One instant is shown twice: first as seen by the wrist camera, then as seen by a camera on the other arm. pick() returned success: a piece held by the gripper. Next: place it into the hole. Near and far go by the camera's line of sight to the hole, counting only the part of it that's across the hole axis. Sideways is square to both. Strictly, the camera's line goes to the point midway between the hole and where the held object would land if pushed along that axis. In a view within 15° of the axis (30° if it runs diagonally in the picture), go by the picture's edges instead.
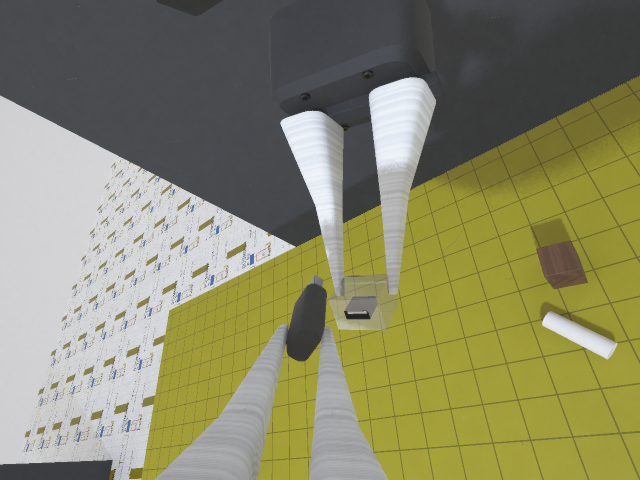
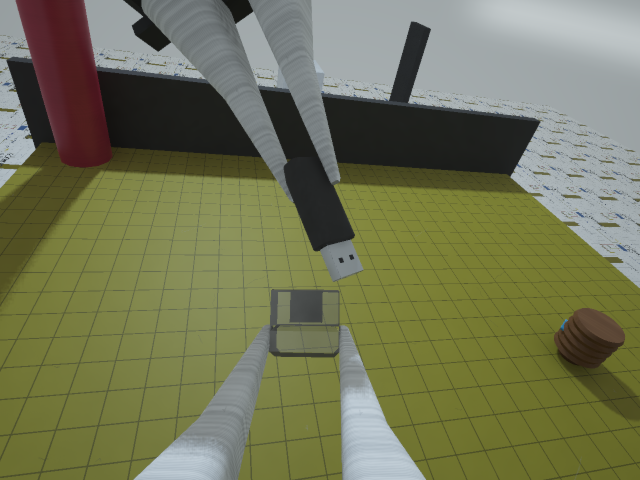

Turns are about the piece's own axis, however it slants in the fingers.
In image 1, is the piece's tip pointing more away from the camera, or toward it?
away
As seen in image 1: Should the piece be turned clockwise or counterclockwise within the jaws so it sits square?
counterclockwise
